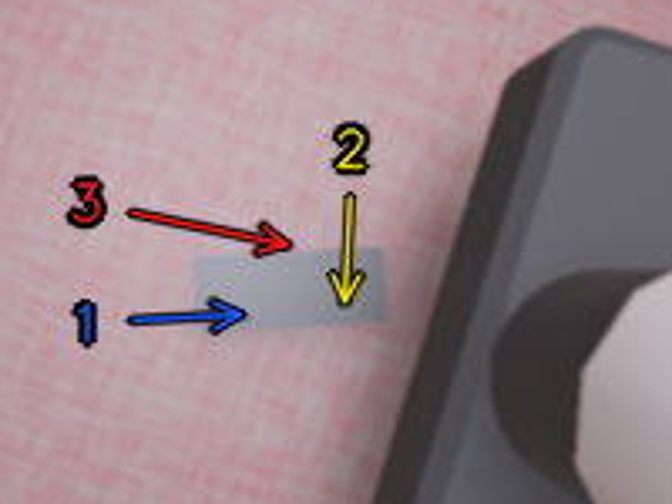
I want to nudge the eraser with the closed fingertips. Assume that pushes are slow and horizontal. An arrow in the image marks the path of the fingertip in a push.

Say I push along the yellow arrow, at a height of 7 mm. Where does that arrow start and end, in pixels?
From (350, 196) to (344, 301)

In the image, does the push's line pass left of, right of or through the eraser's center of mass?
Right of it

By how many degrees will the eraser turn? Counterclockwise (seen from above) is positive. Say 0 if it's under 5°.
-38
